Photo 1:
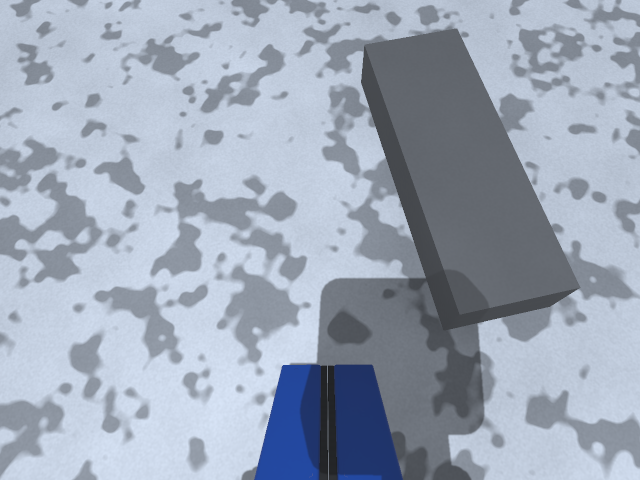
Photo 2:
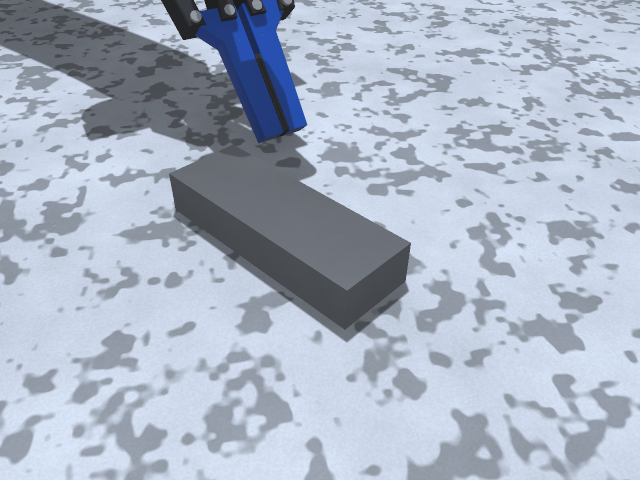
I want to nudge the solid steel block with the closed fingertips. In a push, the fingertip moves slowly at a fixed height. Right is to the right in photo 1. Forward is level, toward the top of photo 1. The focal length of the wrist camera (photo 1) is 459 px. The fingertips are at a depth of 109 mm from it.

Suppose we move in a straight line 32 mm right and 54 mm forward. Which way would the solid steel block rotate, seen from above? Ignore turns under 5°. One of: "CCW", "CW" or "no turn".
CCW
